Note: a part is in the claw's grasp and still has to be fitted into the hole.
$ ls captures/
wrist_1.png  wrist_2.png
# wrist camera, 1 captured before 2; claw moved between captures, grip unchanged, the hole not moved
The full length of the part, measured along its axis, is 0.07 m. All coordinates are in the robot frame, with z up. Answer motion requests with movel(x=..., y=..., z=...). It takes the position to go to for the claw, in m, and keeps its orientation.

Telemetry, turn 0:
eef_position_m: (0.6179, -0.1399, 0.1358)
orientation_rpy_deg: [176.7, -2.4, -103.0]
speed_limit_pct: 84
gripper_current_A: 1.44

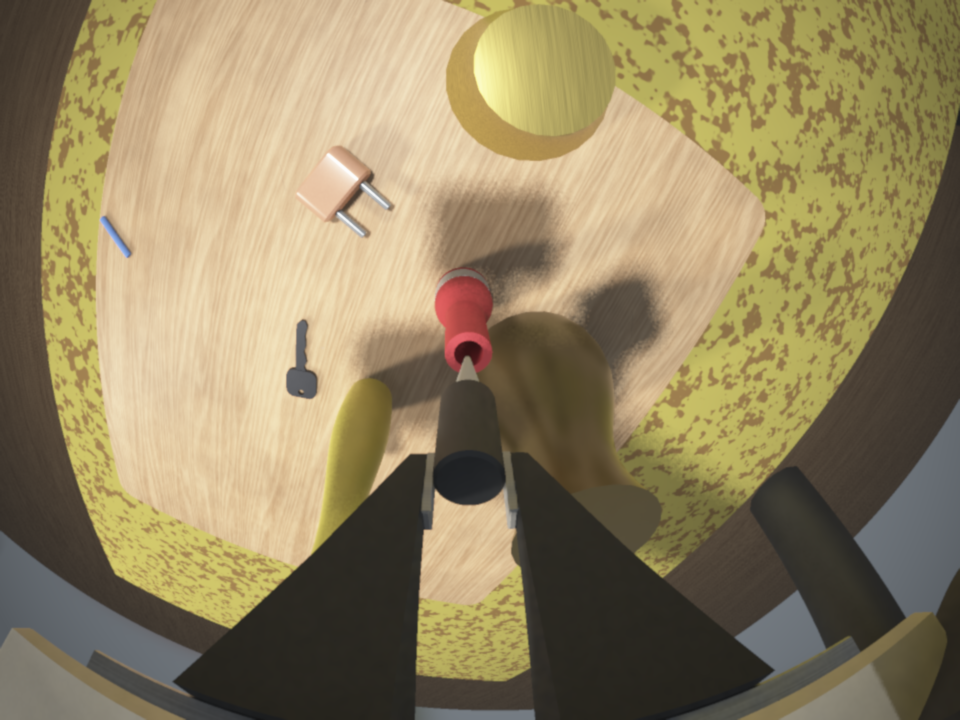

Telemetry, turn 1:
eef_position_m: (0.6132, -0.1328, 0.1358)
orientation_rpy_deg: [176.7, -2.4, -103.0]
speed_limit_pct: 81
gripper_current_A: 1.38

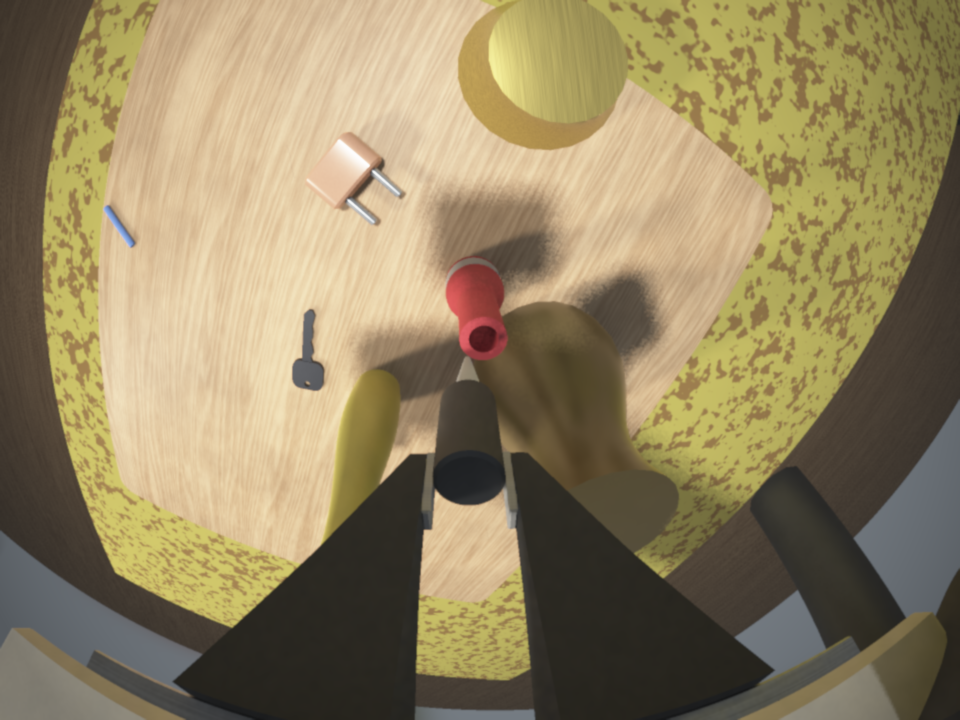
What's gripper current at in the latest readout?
1.38 A

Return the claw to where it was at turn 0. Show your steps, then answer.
Now at (0.6132, -0.1328, 0.1358)
Move by (0.0047, -0.0071, 0.0000)
x: 0.6132 + 0.0047 = 0.6179
y: -0.1328 - 0.0071 = -0.1399
z: 0.1358 + 0.0000 = 0.1358
Answer: movel(x=0.6179, y=-0.1399, z=0.1358)

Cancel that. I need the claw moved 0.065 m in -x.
movel(x=0.5482, y=-0.1328, z=0.1358)
